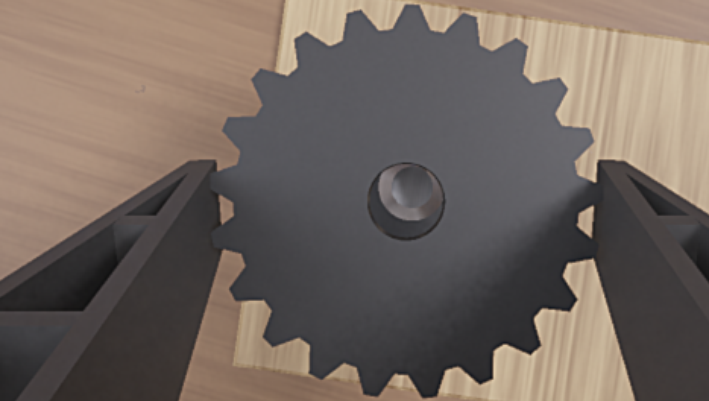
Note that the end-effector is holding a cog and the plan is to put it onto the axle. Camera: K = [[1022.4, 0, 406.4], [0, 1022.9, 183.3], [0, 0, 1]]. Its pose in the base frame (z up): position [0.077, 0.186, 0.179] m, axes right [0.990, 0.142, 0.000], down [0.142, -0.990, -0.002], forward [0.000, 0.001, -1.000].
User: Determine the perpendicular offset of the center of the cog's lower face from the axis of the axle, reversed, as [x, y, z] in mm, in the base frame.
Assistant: [0.6, 2.1, 0.0]

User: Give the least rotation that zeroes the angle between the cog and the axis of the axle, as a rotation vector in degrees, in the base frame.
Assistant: [0, 0, 0]

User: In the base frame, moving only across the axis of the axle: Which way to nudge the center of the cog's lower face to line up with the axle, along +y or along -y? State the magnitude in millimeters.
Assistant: +y, 2.1 mm

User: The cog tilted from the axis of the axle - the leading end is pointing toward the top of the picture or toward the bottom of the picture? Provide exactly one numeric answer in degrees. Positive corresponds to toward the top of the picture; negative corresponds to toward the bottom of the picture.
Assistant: 0

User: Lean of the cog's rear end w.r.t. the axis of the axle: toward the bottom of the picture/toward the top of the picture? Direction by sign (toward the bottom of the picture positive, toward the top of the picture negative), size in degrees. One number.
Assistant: 0

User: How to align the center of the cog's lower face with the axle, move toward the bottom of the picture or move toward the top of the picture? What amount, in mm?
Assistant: Up, 2.0 mm

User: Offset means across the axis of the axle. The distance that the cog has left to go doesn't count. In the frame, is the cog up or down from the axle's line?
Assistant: It's down from the line in the frame.

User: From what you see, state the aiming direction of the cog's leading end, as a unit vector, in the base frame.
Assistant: [0.00, 0.00, -1.00]

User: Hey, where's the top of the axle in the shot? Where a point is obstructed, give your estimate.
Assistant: (412, 187)

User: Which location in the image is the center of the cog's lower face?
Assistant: (406, 200)

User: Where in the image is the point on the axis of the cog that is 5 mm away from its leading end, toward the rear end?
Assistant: (406, 201)

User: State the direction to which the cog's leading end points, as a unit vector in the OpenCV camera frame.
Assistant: [0.00, 0.00, 1.00]

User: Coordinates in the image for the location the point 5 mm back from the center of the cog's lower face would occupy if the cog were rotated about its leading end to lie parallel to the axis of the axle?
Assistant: (406, 201)

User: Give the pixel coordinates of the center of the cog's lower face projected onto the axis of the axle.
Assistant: (412, 187)

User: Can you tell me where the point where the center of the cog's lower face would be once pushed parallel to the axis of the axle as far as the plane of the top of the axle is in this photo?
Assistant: (406, 200)

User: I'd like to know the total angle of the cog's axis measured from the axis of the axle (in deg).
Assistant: 0°
